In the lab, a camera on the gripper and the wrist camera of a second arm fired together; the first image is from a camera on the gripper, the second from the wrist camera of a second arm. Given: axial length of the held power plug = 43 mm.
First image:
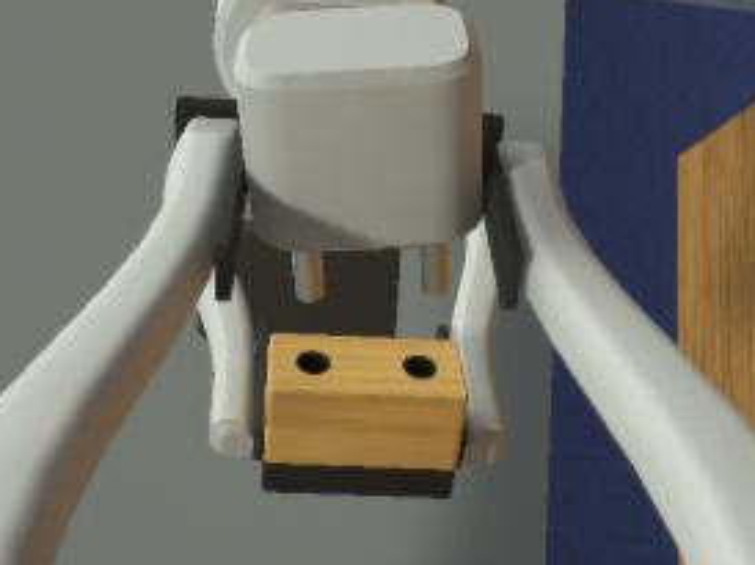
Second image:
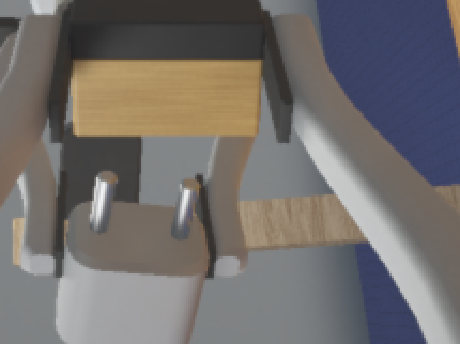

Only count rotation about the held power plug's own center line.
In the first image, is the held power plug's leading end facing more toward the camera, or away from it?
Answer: away
